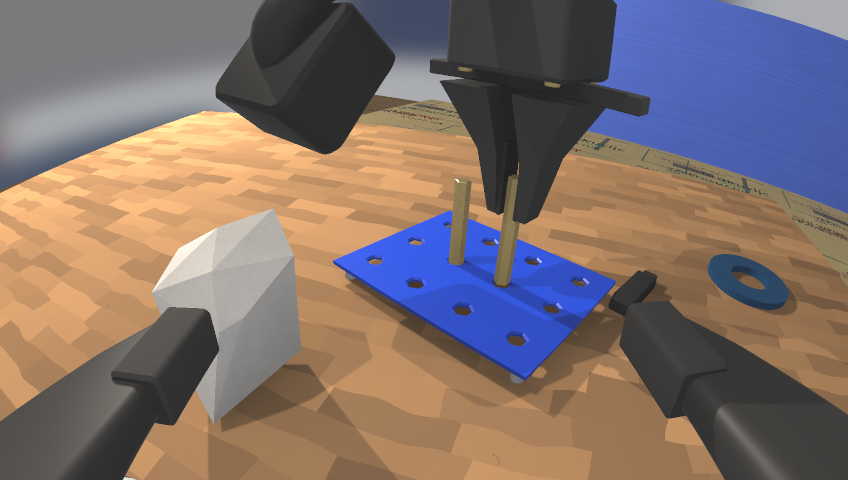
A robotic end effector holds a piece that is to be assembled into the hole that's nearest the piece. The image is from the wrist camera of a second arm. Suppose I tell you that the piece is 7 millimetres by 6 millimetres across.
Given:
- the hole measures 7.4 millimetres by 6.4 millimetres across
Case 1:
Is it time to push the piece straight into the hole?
Yes. It's lined up and straight, so slide it straight in.
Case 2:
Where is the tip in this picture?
[501, 282]
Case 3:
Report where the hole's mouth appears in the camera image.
[501, 282]
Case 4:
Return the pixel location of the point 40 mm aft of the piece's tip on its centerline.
[514, 195]
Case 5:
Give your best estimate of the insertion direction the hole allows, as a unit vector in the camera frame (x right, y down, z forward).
[-0.04, 0.88, 0.47]
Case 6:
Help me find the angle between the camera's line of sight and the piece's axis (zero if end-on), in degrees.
57.8°
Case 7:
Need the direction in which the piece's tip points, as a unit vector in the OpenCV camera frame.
[-0.05, 0.88, 0.47]
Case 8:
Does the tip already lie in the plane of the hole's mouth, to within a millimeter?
yes
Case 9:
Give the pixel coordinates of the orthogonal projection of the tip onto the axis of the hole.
[501, 282]
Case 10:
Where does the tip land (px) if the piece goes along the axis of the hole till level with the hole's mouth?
[501, 282]
